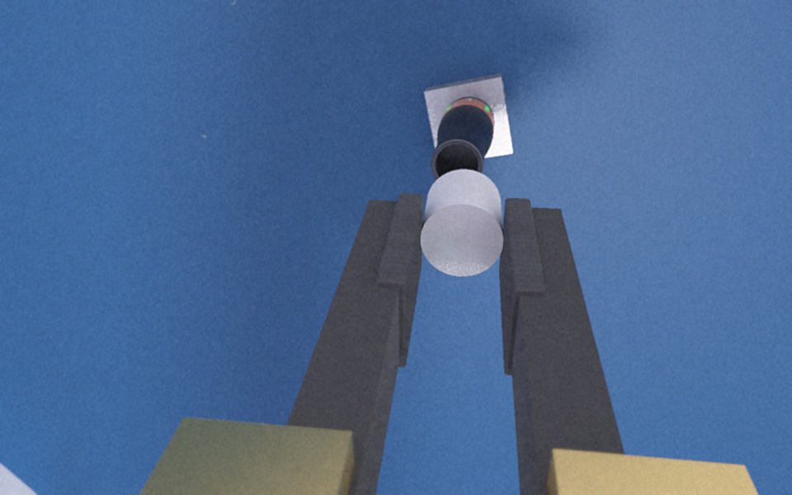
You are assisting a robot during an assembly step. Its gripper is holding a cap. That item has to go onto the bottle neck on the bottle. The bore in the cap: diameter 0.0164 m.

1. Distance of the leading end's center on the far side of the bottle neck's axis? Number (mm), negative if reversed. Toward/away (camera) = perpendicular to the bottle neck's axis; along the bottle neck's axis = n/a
2.1

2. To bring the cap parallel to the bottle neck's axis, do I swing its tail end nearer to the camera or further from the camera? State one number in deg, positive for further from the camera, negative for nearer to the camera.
-4

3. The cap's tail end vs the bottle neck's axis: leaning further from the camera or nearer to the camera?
further

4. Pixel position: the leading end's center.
(463, 203)

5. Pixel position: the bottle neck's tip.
(456, 165)

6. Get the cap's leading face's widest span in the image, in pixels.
73 px

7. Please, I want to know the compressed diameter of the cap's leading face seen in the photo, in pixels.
66 px

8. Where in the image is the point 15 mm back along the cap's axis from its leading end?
(462, 230)

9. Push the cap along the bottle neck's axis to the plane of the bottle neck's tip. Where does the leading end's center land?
(469, 175)

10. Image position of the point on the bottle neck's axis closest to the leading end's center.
(449, 191)
